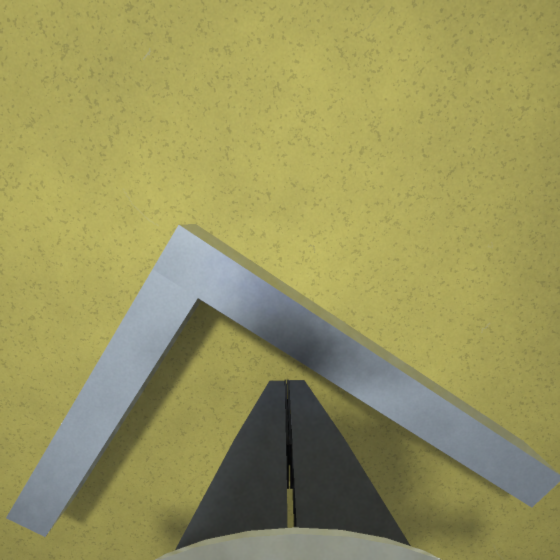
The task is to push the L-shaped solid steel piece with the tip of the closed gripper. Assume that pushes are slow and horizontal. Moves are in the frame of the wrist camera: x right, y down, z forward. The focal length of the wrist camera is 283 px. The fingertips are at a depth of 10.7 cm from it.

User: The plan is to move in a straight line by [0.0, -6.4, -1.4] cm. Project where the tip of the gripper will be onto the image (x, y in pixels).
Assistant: [288, 220]

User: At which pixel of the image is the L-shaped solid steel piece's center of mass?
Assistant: [256, 383]

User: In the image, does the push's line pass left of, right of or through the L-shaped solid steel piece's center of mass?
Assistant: Right of it

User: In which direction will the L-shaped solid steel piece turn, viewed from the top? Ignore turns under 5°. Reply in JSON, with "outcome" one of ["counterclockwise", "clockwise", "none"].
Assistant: {"outcome": "counterclockwise"}

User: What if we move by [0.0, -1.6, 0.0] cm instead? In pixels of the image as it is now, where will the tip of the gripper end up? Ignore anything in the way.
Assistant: [287, 356]

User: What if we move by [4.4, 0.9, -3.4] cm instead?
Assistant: [461, 487]

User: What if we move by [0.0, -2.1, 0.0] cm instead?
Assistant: [287, 342]

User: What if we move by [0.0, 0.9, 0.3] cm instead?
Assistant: [286, 417]

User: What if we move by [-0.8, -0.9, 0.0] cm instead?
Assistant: [265, 373]
